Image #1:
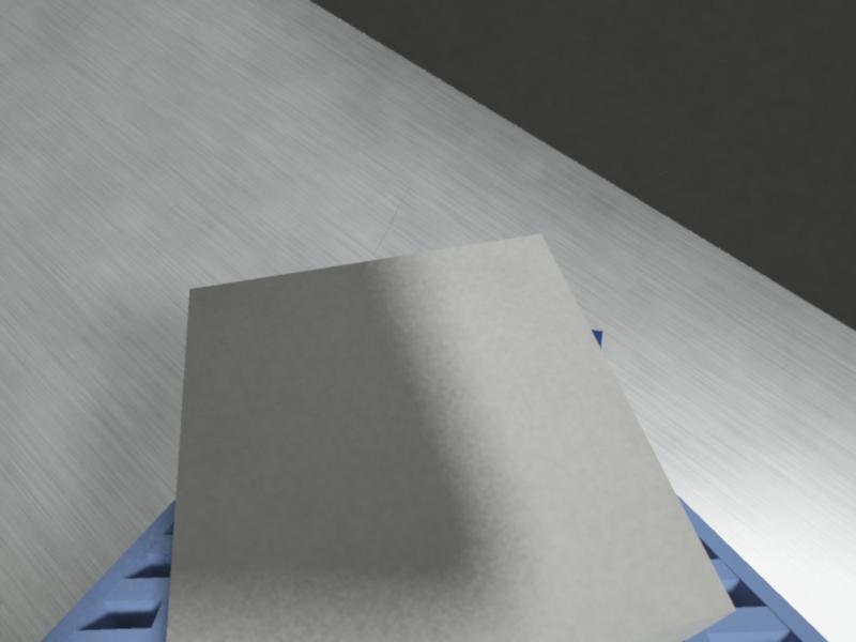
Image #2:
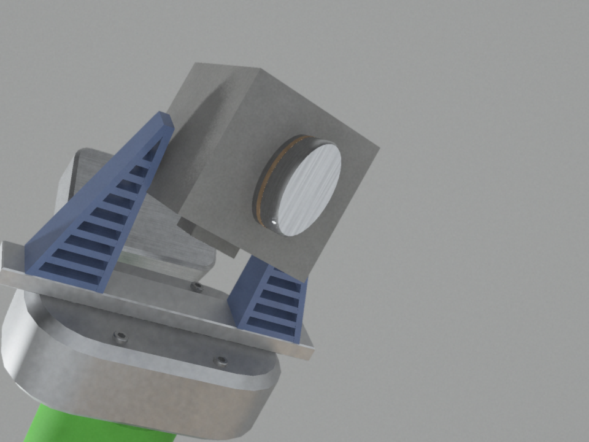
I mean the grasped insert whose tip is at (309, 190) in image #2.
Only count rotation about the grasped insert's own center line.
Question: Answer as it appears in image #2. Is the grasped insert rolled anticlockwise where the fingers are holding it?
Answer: no
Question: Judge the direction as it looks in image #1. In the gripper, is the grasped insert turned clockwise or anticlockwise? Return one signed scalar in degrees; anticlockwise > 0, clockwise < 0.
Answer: 11
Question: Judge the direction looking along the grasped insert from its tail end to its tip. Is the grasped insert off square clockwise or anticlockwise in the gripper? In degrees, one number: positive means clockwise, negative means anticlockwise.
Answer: -11
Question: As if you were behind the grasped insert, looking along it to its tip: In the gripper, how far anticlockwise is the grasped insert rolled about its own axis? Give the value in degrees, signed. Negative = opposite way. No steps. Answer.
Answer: 11
